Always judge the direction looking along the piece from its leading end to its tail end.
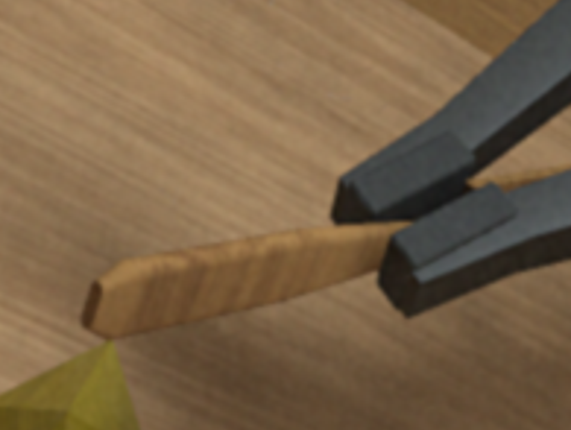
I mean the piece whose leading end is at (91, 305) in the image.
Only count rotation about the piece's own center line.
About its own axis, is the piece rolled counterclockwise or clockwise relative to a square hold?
counterclockwise
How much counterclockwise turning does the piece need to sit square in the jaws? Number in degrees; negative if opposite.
-16
